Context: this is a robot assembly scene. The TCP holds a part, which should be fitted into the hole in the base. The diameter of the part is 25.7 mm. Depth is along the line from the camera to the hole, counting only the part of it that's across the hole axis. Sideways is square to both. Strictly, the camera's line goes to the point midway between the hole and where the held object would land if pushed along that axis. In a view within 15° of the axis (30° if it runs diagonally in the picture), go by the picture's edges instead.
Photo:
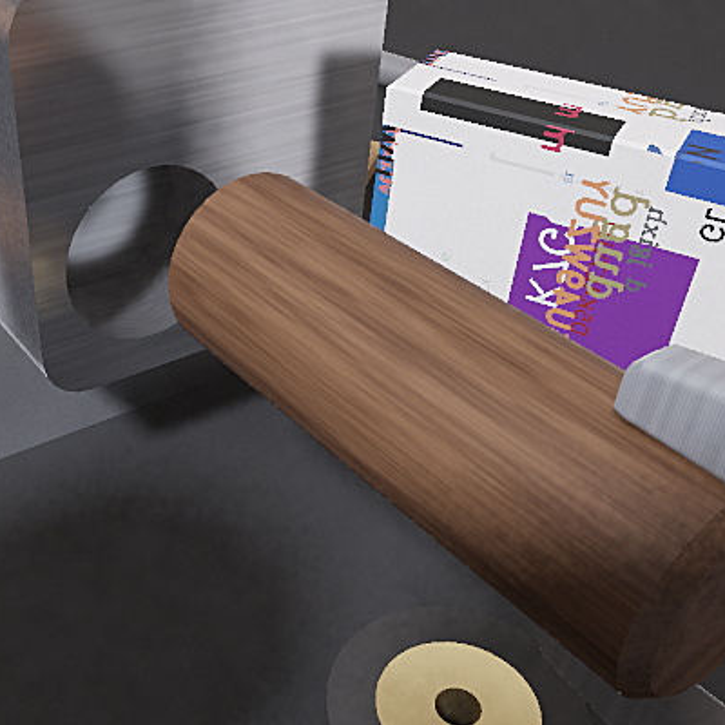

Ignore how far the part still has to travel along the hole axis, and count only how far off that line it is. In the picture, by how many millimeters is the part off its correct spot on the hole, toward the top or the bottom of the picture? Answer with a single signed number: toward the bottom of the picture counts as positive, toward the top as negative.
-8.3 mm
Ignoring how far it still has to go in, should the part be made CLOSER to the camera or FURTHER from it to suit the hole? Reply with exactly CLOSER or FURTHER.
FURTHER
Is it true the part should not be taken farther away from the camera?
No
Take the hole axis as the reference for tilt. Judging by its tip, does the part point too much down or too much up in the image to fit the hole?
down
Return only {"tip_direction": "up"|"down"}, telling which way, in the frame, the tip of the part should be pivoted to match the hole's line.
{"tip_direction": "up"}
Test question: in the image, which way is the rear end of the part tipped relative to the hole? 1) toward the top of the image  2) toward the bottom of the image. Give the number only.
1
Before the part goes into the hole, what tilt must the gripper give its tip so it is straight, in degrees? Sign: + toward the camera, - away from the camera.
+2°
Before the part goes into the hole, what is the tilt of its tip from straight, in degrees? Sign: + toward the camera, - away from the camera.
-2°
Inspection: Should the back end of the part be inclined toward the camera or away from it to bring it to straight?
The back end should be inclined 2° away from the camera.
